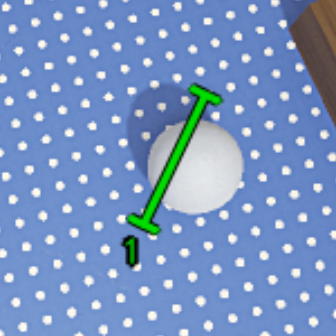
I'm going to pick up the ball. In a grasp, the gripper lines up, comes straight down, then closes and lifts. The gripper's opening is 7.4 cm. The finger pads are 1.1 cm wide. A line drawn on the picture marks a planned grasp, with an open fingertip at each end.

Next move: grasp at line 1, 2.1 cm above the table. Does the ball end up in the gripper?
Yes
